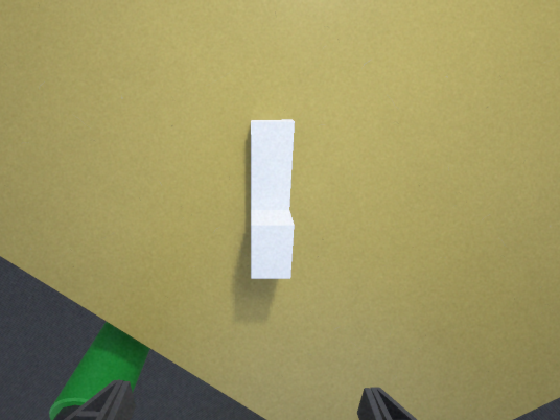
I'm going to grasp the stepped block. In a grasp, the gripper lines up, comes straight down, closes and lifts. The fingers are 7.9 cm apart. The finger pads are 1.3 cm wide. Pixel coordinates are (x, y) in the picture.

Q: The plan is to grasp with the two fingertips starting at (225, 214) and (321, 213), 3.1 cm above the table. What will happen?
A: It's held firmly, and lifts cleanly.
